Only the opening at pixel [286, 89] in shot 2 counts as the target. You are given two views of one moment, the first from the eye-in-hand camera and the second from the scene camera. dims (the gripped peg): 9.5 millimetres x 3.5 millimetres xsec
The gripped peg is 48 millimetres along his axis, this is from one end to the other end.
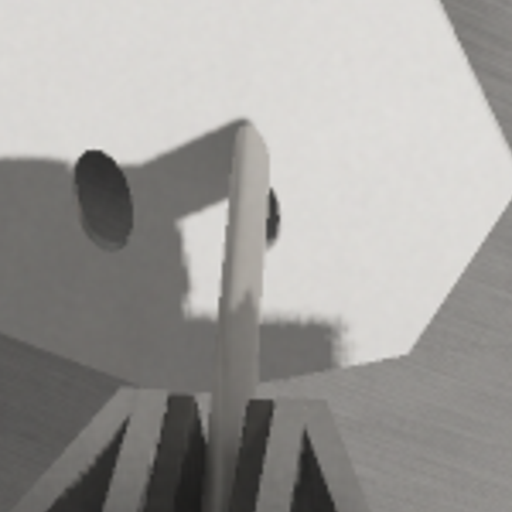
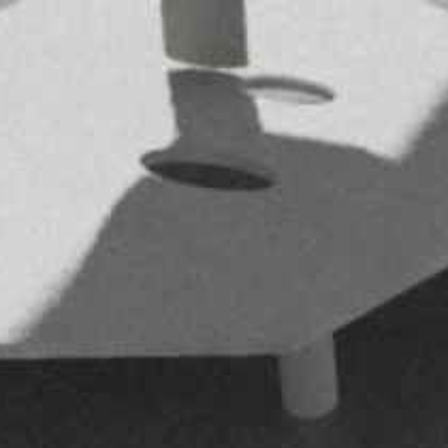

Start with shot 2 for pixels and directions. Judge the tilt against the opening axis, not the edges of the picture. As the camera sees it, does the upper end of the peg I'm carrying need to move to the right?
No

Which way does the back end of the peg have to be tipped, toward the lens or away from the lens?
Toward the lens

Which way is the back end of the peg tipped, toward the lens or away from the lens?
Away from the lens

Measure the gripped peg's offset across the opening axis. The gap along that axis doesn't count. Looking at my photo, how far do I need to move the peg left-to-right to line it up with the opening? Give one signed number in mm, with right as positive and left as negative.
+7.8 mm

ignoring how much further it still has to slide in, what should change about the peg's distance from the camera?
make it closer
